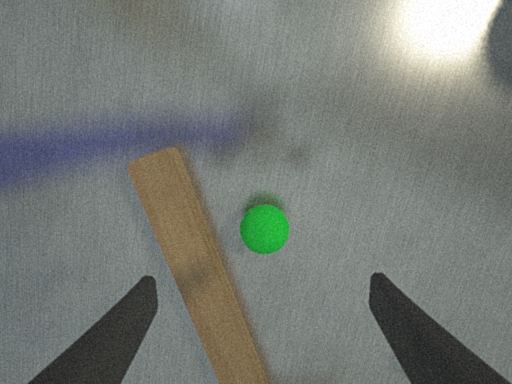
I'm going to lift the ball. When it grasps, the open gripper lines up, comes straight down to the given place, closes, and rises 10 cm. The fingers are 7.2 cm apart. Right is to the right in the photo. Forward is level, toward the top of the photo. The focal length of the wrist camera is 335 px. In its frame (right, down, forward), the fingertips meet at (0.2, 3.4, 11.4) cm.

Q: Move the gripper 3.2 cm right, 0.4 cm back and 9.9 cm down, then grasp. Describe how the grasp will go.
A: A finger hits the ball on the way in.

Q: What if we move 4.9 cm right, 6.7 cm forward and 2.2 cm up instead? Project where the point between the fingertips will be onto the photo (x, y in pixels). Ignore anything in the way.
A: (484, 77)

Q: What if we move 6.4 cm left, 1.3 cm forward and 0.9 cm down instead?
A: (83, 242)

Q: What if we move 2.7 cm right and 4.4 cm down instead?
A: (319, 240)

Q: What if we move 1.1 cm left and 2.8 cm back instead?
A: (230, 359)

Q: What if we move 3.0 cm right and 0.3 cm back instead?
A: (350, 300)
